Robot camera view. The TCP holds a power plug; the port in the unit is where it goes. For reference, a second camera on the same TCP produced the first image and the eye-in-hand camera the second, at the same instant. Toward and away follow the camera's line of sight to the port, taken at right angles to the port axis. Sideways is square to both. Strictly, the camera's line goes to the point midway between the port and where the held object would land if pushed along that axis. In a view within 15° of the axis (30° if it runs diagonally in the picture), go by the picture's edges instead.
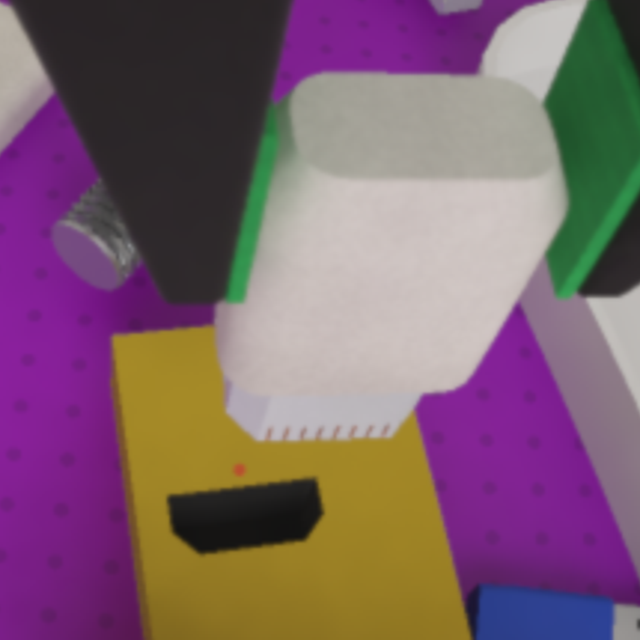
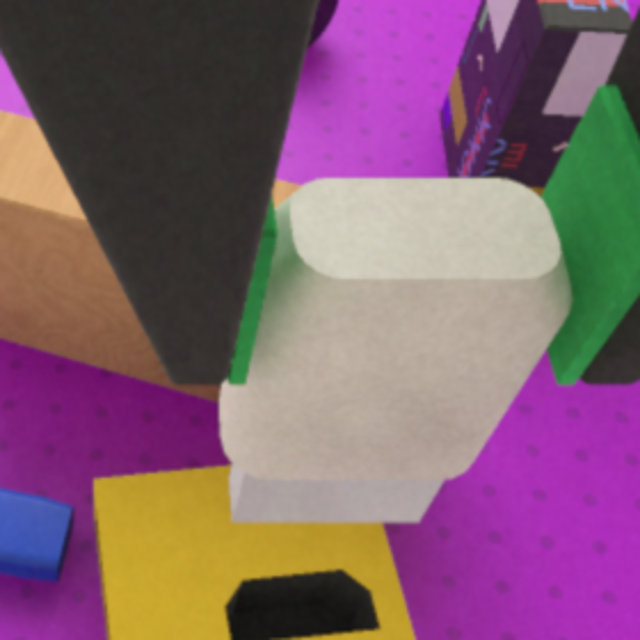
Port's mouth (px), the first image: (247, 516)
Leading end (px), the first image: (320, 403)
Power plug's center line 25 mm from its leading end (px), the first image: (362, 298)
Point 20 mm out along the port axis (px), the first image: (265, 468)
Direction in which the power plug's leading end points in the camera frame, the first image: [0.00, 0.59, 0.81]
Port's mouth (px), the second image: (299, 605)
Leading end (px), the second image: (320, 487)
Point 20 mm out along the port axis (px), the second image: (320, 559)
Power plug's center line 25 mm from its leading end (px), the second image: (359, 388)
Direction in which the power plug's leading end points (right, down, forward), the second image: [0.00, 0.59, 0.81]
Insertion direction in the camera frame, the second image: [0.00, 0.59, 0.81]
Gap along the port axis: 43 mm
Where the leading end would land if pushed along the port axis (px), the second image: (276, 600)
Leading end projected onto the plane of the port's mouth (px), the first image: (271, 521)
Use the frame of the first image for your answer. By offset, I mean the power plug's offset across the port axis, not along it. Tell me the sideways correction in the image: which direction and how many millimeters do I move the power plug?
Left, 4 mm
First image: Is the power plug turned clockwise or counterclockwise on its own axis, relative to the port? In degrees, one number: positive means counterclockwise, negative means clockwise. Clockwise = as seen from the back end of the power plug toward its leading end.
-6.2
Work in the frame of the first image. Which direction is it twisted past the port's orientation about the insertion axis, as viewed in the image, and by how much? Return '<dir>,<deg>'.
clockwise,6.2
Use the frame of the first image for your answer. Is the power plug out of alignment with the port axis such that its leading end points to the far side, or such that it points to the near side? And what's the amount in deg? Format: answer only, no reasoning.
0.0°
